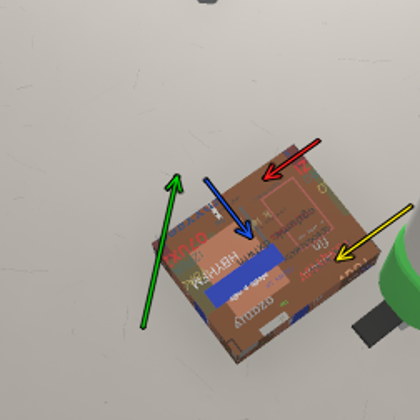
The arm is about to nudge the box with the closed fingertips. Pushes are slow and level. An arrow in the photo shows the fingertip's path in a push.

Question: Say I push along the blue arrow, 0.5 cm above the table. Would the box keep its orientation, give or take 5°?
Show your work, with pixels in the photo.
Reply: The push goes from (206, 179) to (250, 236).
In the photo, it goes mostly down.
The center of mass is at (265, 253). Projected to the push's height, it's at (265, 258).
The push's line passes through the center of mass.
Pushing down, through the center of mass, slides it with almost no turn.
Answer: Yes.
